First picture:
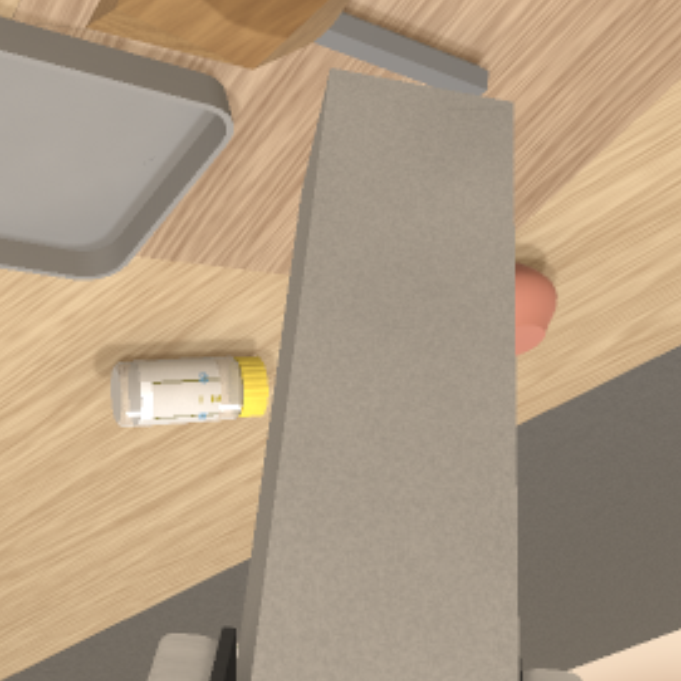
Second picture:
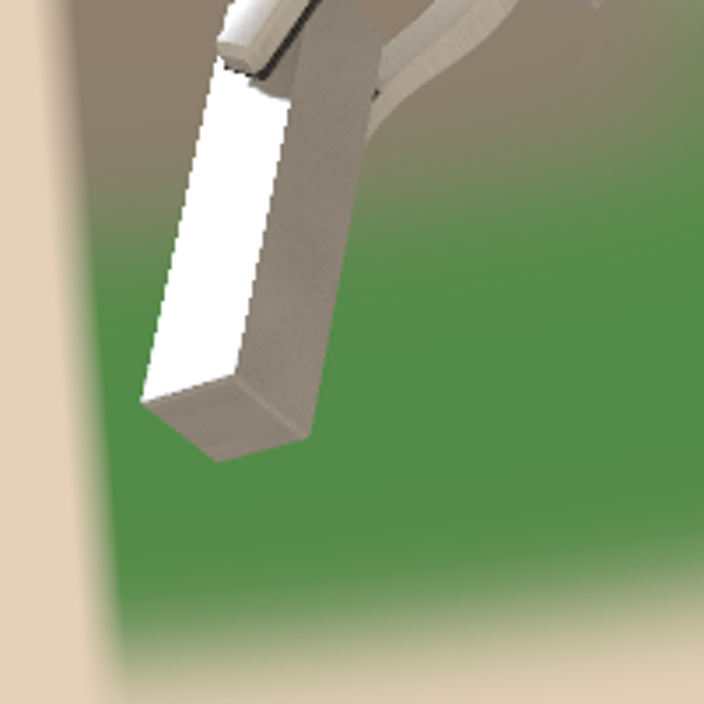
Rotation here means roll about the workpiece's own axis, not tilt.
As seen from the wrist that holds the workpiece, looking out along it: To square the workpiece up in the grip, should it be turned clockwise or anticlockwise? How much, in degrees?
Anticlockwise, 10.0°
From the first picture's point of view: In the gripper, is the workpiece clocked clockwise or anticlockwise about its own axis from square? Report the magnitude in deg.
Clockwise, 10.0°
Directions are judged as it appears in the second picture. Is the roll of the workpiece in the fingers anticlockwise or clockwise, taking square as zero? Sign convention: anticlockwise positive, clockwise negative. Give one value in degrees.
10.0
